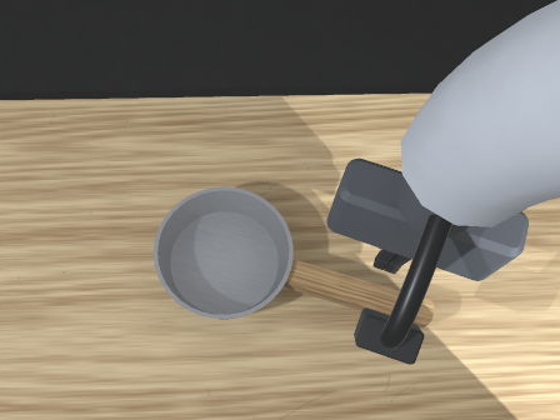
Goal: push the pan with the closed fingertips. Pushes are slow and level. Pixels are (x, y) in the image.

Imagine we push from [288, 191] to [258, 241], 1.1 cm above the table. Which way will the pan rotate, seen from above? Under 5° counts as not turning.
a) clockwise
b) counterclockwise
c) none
c
